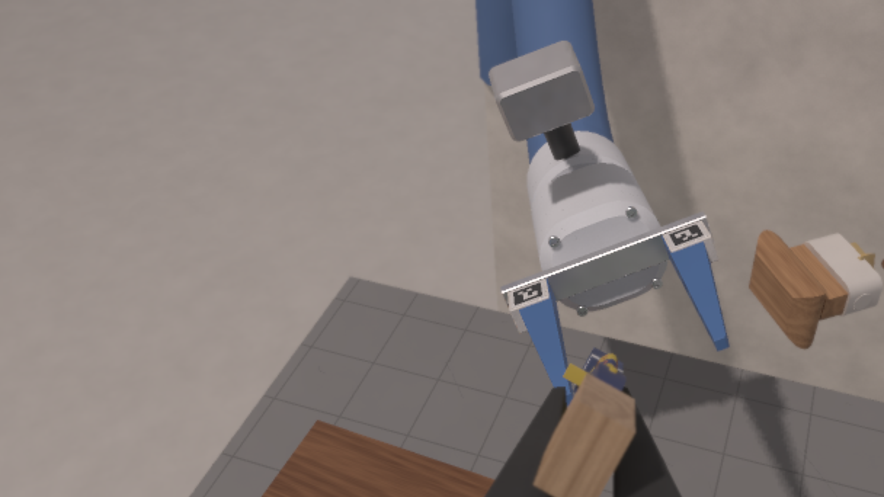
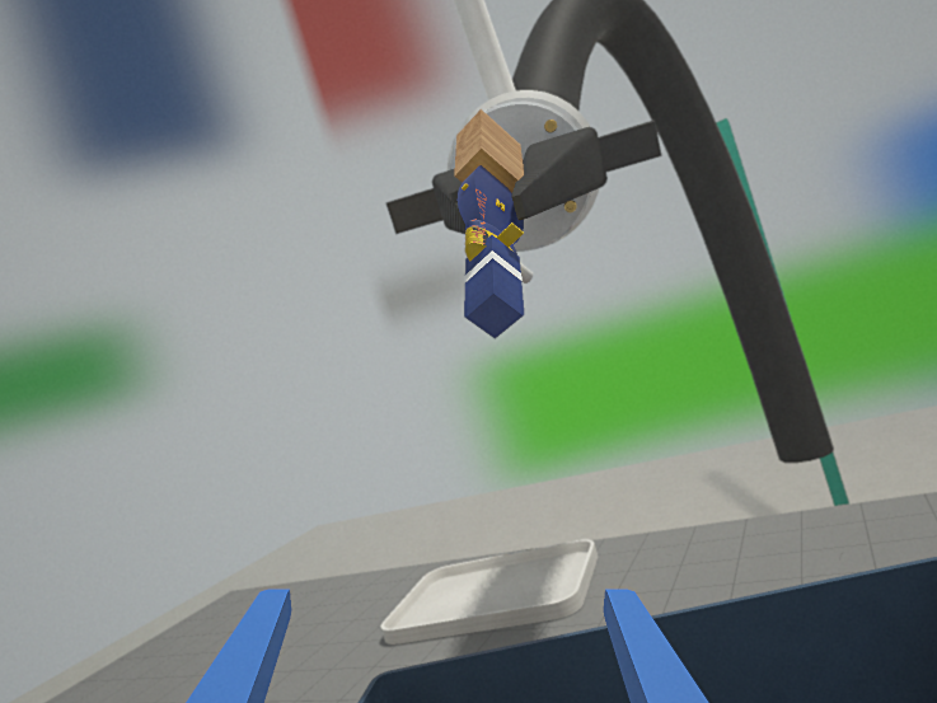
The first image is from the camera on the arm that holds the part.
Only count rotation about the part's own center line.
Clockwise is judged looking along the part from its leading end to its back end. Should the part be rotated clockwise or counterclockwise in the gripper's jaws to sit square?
Clockwise

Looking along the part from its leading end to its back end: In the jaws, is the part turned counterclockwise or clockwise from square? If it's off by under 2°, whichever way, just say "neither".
Counterclockwise

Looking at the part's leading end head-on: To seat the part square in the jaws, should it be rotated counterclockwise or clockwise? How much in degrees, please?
Clockwise, 30°
